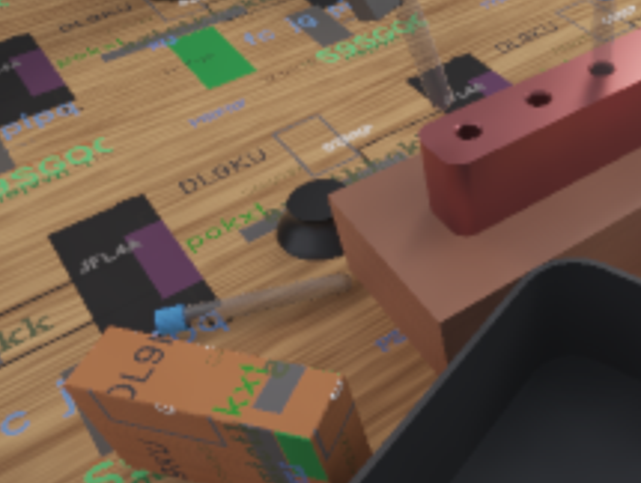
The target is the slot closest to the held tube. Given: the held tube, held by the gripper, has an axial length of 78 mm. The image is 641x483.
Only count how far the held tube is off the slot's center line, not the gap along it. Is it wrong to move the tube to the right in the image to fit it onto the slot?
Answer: No

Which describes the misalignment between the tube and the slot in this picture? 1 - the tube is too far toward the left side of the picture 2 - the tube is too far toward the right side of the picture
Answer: 1

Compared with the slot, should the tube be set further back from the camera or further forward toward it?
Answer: Further forward

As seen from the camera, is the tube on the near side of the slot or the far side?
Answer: far

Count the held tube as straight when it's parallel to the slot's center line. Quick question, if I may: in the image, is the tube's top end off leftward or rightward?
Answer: It is off 10° leftward.

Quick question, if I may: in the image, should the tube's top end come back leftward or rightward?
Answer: It should come back 10° rightward.

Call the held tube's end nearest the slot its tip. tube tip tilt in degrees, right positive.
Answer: 10

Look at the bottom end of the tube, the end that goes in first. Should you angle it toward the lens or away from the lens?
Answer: toward

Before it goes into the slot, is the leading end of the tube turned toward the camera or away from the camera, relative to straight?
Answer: away

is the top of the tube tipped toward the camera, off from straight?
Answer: yes
